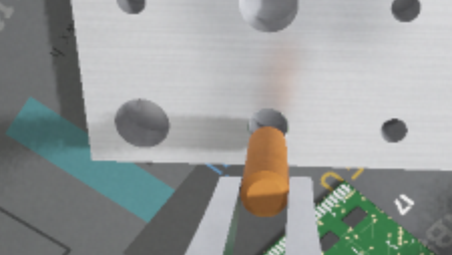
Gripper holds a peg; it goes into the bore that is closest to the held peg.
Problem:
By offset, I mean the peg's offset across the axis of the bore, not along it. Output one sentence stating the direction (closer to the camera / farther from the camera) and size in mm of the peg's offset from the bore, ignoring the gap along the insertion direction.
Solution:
The peg is 1.1 mm farther from the camera.
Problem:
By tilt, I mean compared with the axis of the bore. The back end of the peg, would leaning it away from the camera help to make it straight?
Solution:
Yes
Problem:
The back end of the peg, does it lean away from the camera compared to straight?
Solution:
No
